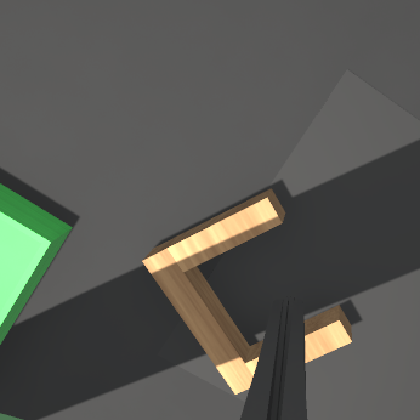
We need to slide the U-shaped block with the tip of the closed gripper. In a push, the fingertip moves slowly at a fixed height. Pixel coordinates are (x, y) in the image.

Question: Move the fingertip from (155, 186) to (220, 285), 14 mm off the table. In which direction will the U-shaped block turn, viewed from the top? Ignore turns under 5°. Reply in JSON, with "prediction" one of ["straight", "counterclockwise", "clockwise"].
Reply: {"prediction": "straight"}
